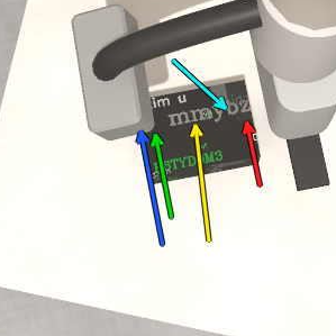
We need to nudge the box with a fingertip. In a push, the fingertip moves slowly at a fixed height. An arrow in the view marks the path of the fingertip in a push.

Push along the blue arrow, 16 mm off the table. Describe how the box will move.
It slides, and turns clockwise by about 40° (seen from above).
